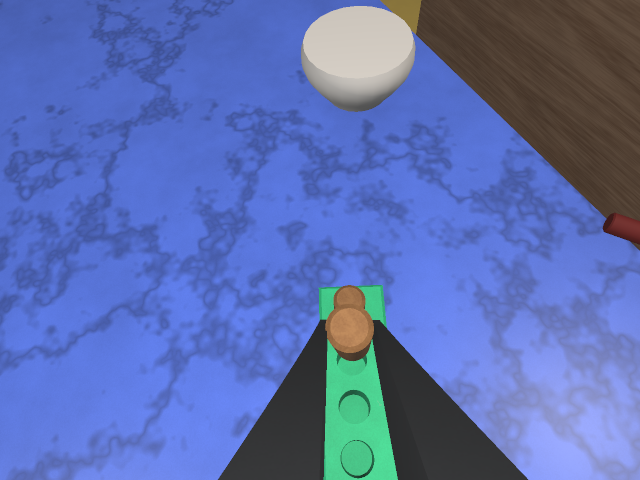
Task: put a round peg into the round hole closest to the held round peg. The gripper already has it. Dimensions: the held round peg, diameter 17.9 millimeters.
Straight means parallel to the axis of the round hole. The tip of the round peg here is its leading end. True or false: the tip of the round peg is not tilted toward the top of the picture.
False

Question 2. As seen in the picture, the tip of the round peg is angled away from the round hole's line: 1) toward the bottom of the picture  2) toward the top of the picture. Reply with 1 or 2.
2

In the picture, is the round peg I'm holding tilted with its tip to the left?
No

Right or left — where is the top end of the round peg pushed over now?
It is pushed over to the left.
